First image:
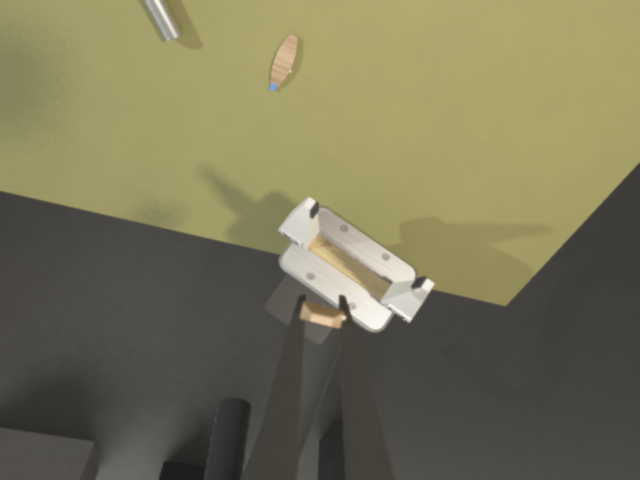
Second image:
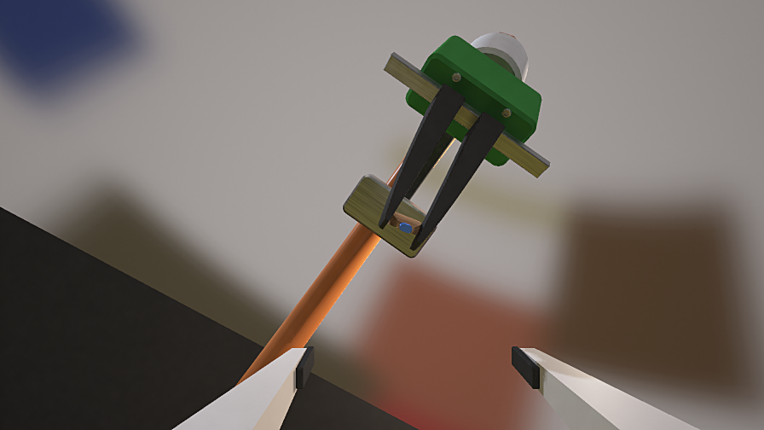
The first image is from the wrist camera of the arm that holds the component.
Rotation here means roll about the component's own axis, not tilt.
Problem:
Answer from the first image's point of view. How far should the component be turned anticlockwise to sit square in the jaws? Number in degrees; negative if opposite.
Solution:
13
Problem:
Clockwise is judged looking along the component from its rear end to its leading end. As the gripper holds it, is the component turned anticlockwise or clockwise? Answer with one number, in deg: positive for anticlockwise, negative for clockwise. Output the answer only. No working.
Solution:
-13
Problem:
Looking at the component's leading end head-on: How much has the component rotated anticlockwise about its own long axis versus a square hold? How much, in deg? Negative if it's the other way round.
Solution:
13
